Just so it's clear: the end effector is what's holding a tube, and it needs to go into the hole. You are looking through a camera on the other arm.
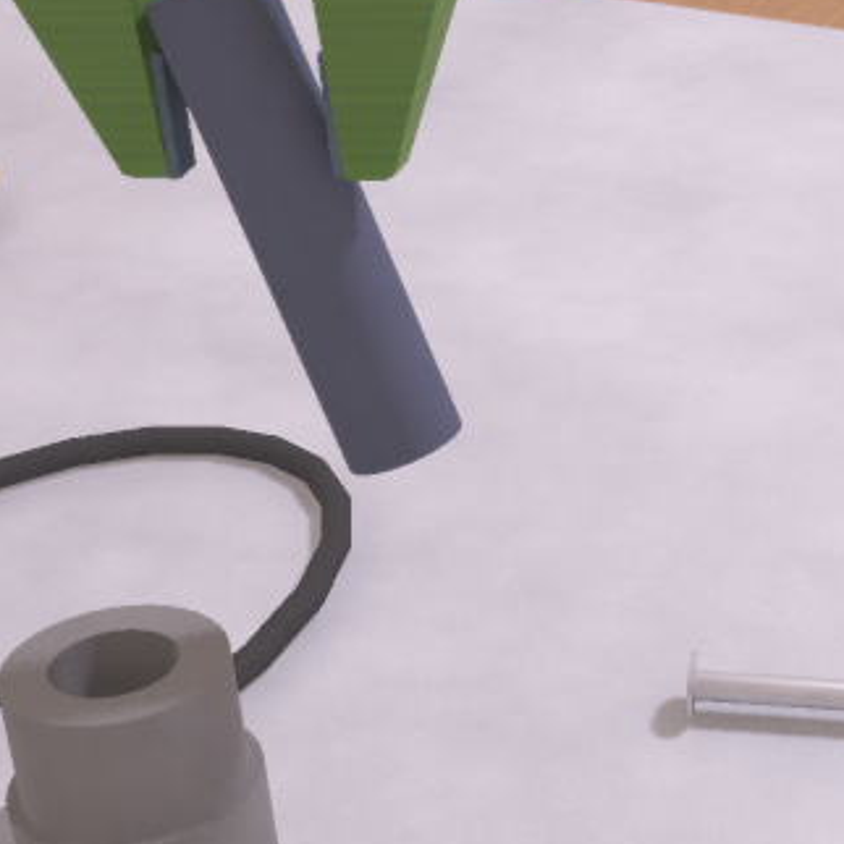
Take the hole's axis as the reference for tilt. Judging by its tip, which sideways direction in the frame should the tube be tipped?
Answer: Left
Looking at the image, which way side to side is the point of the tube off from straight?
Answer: Right
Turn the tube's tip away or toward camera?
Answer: away
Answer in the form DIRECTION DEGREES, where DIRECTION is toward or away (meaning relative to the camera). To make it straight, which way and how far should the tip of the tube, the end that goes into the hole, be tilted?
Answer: away 8.9
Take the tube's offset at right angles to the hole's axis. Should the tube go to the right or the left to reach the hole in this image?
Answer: The left
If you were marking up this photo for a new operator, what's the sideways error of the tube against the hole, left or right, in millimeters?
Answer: Right, 42 mm
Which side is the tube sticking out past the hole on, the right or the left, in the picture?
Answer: right
